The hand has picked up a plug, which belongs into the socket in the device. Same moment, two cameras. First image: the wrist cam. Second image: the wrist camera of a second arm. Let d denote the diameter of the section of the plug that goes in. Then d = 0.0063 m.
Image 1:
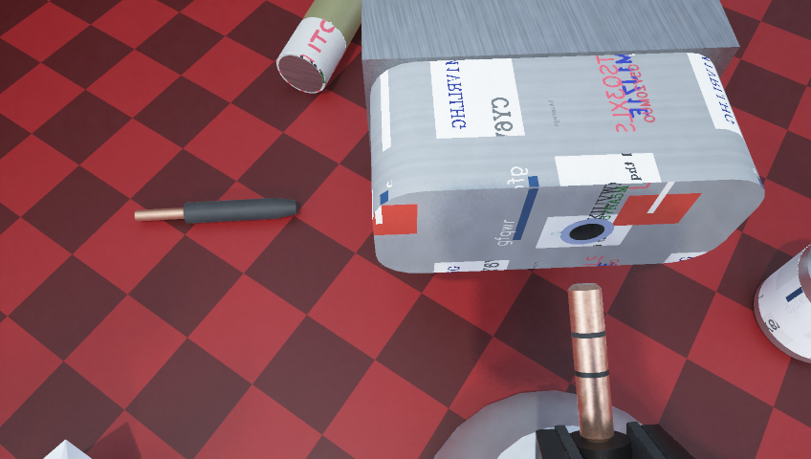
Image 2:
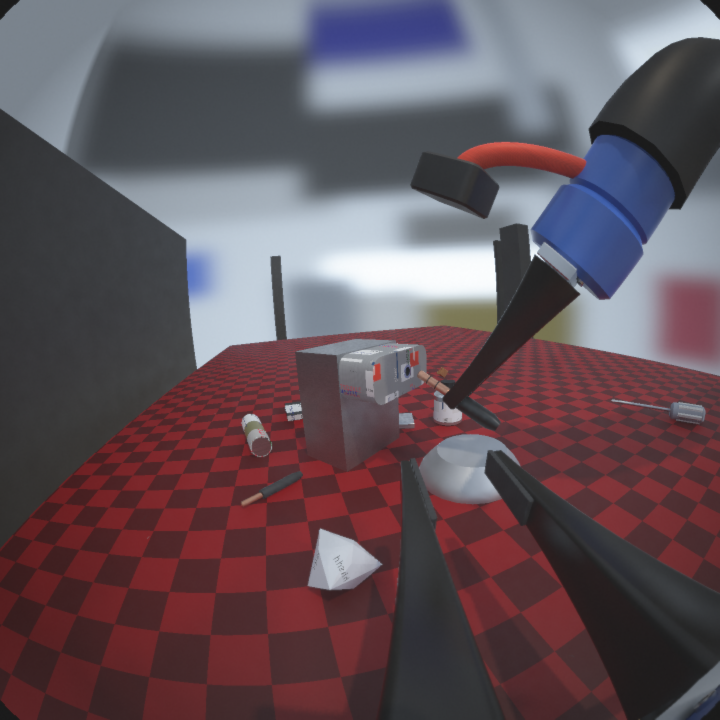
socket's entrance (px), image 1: [586, 231]
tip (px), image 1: [583, 284]
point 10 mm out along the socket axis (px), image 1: [596, 276]
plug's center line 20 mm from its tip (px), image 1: [592, 387]
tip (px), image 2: [418, 373]
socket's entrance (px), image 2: [407, 371]
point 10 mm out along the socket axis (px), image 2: [418, 372]
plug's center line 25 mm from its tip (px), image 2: [445, 391]
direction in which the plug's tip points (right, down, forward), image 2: [-0.73, -0.51, 0.45]
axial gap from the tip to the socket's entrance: 11.7 mm
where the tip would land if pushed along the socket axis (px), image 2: [405, 371]
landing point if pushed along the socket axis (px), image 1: [573, 231]
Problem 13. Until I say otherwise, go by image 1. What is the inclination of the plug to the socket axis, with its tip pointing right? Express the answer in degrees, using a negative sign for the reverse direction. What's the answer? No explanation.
7
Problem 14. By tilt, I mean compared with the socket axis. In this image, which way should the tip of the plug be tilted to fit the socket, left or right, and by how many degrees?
Left, 7 degrees
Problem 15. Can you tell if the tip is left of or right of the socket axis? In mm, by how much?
2.6 mm left
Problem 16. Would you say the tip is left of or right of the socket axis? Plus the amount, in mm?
2.6 mm left
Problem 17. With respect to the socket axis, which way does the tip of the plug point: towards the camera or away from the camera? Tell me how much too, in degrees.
27° towards
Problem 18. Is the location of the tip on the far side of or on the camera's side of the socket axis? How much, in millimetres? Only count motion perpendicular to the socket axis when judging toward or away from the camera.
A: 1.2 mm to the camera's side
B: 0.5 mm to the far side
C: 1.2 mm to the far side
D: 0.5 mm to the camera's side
A
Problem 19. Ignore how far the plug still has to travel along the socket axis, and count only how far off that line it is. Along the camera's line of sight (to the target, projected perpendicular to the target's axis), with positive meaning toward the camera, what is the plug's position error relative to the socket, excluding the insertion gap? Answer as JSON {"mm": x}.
{"mm": 1.2}
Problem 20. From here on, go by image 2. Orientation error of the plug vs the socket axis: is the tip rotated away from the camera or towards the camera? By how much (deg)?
11° towards
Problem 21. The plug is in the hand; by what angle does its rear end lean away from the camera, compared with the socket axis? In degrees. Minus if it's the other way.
11
